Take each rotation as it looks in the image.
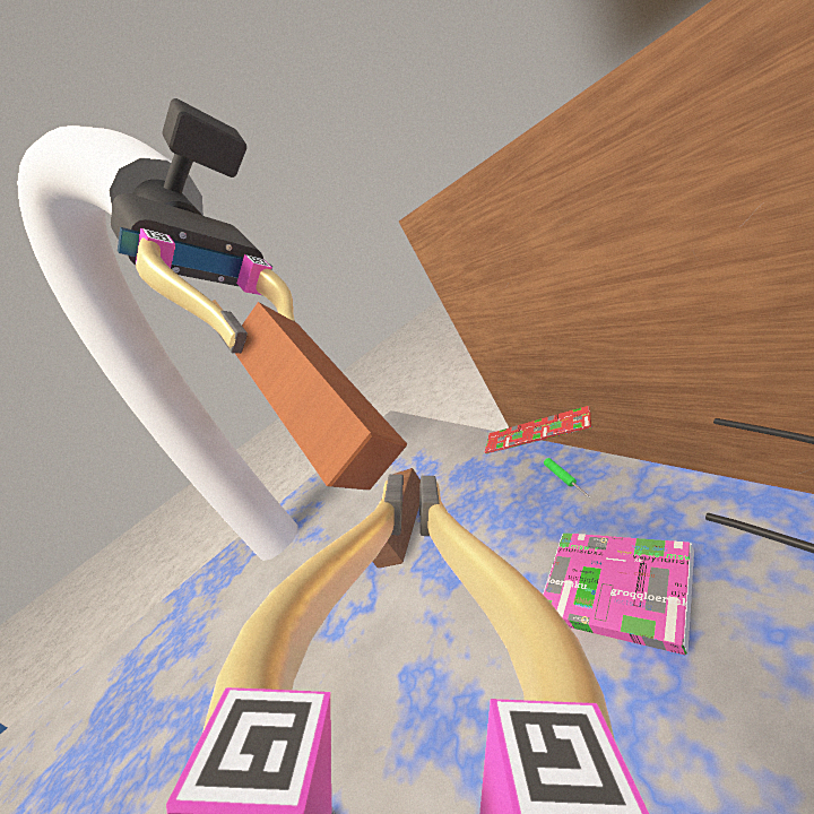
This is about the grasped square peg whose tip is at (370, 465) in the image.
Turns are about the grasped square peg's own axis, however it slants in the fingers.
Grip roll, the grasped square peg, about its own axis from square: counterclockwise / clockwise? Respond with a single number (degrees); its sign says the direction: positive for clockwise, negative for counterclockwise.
19
